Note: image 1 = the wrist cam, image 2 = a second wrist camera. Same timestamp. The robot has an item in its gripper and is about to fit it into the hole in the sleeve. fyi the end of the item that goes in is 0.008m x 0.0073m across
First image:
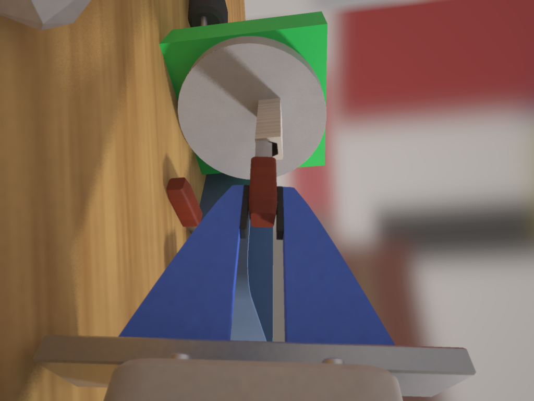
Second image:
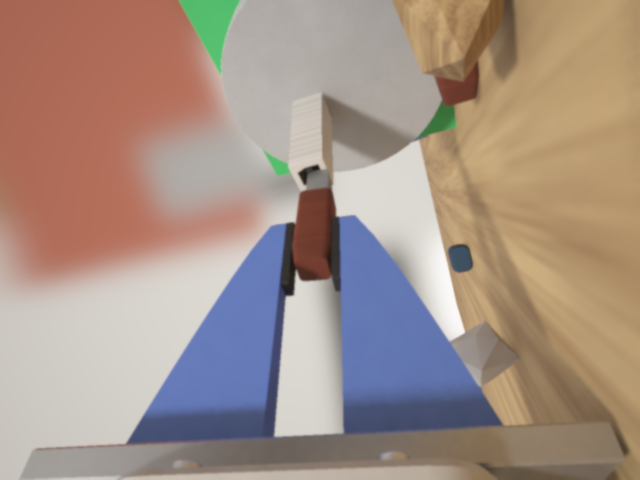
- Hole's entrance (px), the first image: (269, 149)
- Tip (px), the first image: (263, 147)
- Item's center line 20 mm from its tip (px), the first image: (263, 178)
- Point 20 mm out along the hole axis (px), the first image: (268, 176)
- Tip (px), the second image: (319, 179)
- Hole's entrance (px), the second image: (311, 176)
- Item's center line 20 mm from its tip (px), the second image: (316, 217)
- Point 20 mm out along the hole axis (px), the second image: (310, 219)
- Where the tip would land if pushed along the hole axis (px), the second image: (319, 178)
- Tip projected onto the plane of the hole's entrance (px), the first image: (263, 146)
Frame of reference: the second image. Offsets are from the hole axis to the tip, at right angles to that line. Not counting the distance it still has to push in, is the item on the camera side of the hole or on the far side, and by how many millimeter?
On the far side, 0.8 mm.
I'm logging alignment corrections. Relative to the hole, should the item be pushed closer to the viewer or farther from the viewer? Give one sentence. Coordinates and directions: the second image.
It should be pushed closer to the viewer.
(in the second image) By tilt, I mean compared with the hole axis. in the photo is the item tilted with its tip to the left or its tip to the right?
right
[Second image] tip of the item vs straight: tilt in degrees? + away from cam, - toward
+6.3°
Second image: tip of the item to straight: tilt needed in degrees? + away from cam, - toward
-6.3°
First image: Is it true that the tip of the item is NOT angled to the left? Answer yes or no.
no
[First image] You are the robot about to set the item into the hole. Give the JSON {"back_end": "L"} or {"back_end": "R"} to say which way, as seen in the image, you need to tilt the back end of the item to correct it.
{"back_end": "L"}
